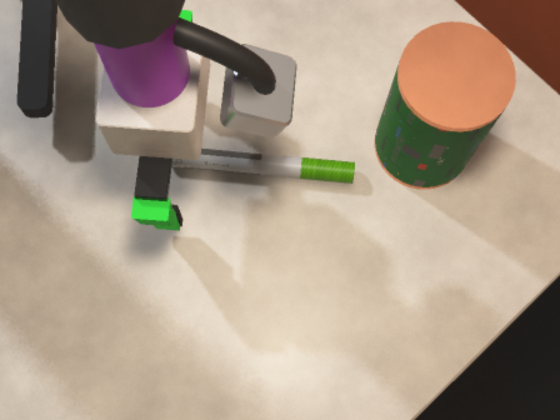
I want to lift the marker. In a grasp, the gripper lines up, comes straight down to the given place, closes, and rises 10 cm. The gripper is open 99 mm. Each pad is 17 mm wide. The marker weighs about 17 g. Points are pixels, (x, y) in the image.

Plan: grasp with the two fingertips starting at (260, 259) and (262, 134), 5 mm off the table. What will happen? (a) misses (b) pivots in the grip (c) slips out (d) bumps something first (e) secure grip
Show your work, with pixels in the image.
Way in: clear.
The fingers overlap it by 11 mm from their tips.
Width at the pads: 15 mm
Once gripped, the pads press on it head-on.
Weight: about 17 g
Center of mass: (261, 164), 0 mm horizontally from the middle of where it's gripped
The pads can hold that.
Answer: e
